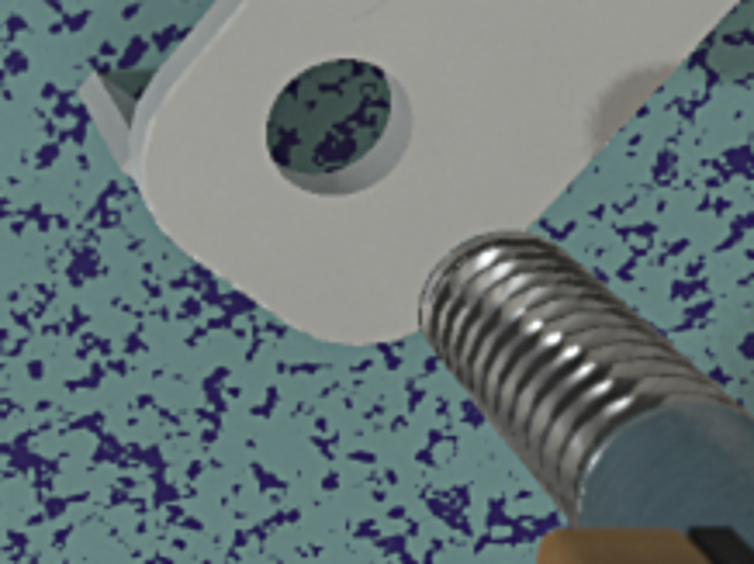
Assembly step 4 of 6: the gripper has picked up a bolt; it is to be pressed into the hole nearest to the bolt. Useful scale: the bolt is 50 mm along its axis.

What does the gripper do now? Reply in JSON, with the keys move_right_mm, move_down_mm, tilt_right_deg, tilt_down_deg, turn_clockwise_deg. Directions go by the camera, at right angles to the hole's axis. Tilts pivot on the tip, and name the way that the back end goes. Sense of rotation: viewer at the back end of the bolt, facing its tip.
{"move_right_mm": 0.2, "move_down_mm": -0.4, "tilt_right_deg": 0, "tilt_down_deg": 0, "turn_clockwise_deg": 0}
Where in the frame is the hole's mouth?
(339, 128)
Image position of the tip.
(498, 301)
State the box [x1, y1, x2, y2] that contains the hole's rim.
[265, 59, 412, 195]
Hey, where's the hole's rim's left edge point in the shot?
(266, 128)
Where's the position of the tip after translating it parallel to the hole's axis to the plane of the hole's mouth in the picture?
(336, 132)
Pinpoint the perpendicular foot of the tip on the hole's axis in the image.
(501, 296)
